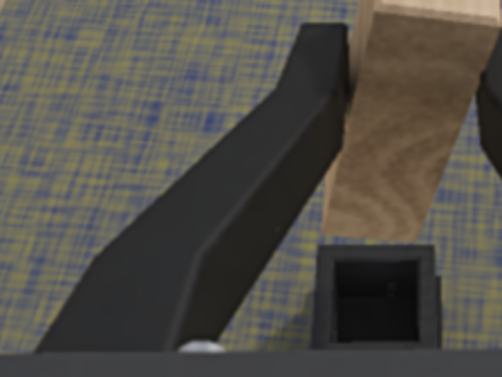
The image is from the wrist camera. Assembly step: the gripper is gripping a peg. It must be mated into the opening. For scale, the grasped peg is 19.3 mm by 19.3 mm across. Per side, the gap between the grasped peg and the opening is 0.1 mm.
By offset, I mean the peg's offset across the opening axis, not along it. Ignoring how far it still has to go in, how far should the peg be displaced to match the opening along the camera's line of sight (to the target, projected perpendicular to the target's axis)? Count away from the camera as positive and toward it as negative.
-10.2 mm
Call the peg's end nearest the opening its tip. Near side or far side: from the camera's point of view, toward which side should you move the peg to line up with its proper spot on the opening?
Near side
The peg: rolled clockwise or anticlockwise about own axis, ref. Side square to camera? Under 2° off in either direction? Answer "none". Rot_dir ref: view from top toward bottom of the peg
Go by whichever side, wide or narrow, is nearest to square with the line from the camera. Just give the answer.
anticlockwise
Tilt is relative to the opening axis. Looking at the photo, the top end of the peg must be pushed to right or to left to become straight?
left
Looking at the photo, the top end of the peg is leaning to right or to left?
right
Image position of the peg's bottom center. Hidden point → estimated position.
(369, 199)
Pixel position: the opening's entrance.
(374, 299)
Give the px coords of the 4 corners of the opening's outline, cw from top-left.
(333, 259), (418, 259), (418, 340), (329, 341)
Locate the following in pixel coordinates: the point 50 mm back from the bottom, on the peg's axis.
(413, 51)
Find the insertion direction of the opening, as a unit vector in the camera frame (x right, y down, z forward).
[-0.02, 0.61, 0.79]
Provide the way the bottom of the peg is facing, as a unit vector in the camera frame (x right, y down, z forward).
[-0.20, 0.61, 0.77]
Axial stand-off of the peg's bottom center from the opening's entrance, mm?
27.1 mm
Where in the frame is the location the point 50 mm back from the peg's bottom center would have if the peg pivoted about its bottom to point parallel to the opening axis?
(359, 51)
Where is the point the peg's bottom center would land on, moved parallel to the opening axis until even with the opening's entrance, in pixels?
(373, 257)
